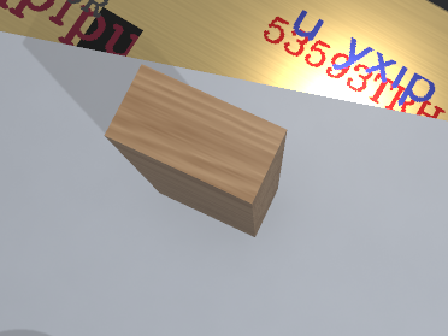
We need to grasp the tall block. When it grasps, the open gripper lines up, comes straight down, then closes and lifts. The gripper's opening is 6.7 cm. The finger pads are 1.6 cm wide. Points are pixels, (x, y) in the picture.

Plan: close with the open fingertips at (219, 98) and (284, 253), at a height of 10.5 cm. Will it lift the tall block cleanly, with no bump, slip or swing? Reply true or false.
false
